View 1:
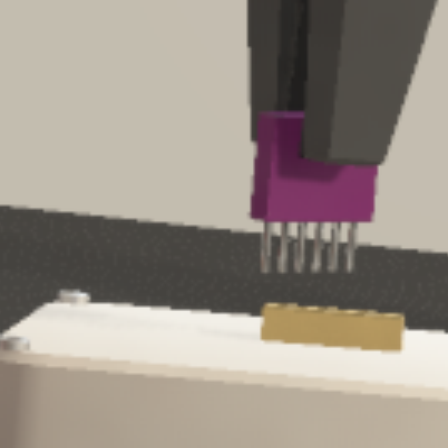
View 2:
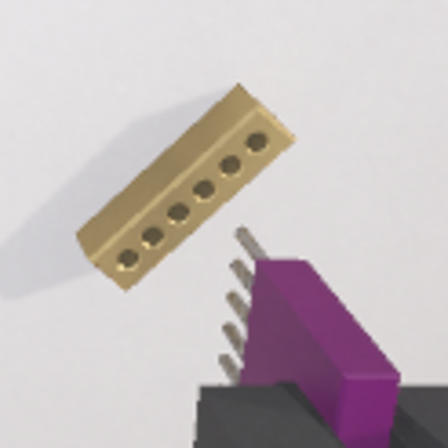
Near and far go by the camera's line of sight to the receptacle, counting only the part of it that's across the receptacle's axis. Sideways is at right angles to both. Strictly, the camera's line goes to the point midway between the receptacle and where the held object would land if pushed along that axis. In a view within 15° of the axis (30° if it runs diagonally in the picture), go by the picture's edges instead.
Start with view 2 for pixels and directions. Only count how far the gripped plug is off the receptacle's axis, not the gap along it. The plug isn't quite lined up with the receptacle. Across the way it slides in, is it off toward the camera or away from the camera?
away
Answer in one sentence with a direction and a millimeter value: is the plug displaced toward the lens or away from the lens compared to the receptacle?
It is displaced 8.3 mm away from the lens.
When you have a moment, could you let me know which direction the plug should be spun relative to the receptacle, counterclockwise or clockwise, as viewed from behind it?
Clockwise
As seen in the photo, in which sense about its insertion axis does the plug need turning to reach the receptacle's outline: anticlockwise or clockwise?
clockwise
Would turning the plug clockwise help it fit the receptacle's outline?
Yes.
